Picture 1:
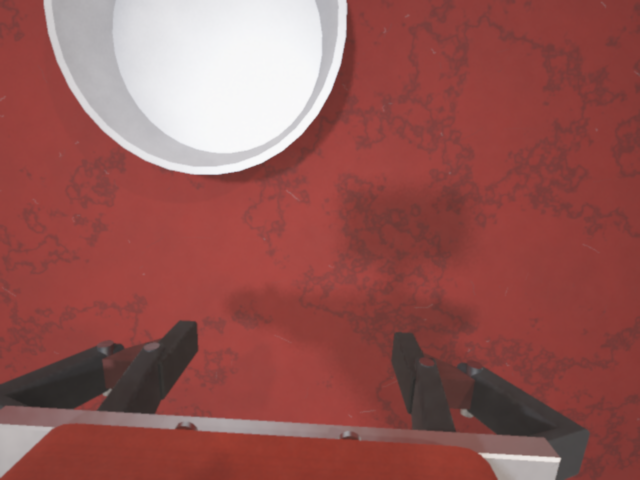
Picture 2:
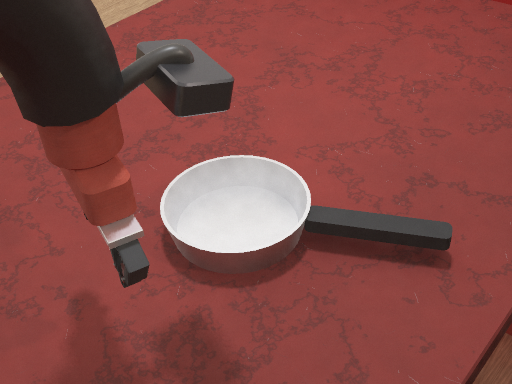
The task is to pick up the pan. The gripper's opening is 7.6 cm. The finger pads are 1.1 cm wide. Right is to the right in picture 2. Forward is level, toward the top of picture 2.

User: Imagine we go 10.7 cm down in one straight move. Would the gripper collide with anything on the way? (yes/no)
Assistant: yes
